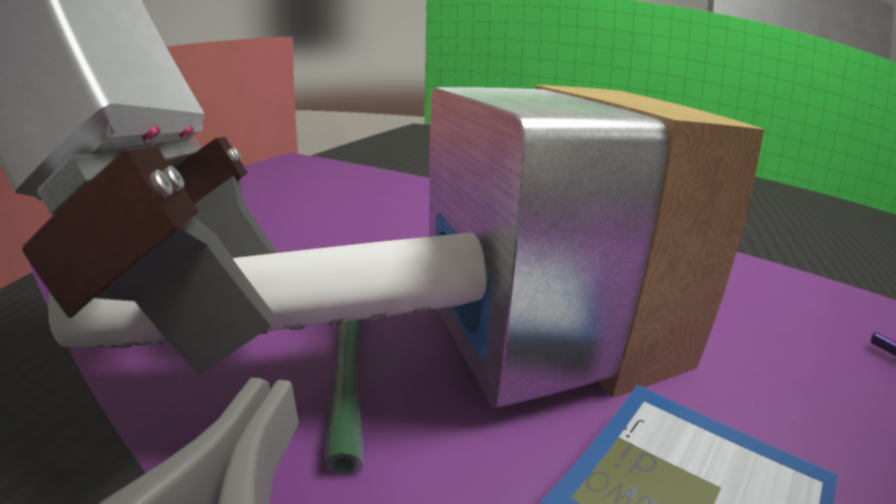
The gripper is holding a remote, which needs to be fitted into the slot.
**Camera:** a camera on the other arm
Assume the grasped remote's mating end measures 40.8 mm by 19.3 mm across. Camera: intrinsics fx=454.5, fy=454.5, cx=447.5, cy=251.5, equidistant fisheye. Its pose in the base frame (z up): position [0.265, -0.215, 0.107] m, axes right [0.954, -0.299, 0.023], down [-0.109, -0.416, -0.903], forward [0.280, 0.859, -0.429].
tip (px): (463, 272)
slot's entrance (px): (456, 279)
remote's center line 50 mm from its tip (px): (301, 292)
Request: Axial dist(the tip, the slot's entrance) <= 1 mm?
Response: yes
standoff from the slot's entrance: 0.6 mm
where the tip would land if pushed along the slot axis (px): (465, 272)
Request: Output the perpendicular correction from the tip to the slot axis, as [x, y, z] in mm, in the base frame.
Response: [0.0, 8.6, -7.4]
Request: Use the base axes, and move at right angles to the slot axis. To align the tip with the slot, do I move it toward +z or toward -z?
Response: -z
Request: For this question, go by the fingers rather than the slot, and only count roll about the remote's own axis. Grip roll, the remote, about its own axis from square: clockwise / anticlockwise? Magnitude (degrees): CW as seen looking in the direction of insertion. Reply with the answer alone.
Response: anticlockwise, 26°
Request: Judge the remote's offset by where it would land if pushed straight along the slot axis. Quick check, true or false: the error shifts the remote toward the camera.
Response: True
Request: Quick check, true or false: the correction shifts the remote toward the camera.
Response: False
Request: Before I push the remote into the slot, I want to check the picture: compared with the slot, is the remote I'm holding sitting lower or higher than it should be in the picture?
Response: higher
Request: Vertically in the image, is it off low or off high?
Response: High
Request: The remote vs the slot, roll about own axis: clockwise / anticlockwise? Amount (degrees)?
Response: anticlockwise, 36°
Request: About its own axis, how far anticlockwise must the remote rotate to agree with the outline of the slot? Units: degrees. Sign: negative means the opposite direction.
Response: -36
